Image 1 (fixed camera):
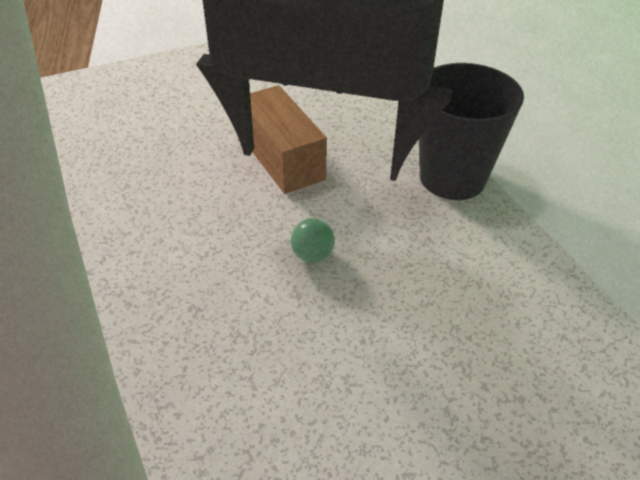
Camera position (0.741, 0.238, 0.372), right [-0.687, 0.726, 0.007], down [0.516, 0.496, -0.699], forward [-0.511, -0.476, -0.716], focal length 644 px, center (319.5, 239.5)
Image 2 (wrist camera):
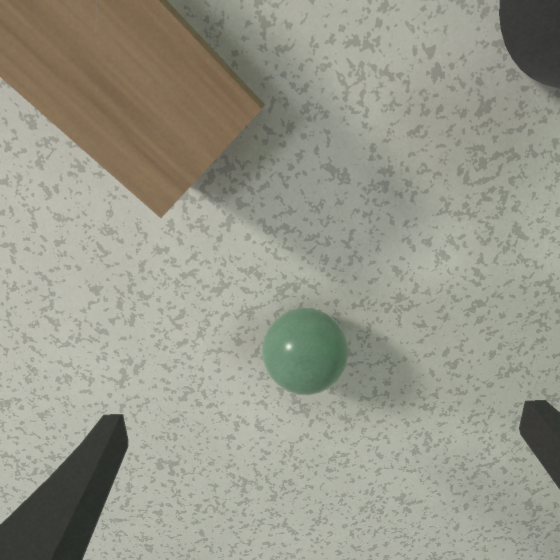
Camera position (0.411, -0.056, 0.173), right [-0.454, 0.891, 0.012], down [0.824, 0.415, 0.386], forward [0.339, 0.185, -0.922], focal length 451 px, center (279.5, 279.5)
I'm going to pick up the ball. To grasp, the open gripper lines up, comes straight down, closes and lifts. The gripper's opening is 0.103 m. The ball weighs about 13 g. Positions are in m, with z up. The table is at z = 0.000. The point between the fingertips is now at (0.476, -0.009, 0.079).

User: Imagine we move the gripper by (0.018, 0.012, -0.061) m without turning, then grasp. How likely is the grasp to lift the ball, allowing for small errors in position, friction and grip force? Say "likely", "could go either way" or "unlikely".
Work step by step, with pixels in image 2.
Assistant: Open fingertips: (185, 365) and (440, 357)
Their height above the table: 0.018 m
Way in: clear.
The fingers overlap it by 0.016 m from their tips.
Width at the pads: 0.033 m
Once gripped, the pads press on it about 5° from head-on.
Weight: about 13 g
Center of mass: (304, 350), 0.005 m horizontally from the middle of where it's gripped
The pads can hold that.
Answer: likely
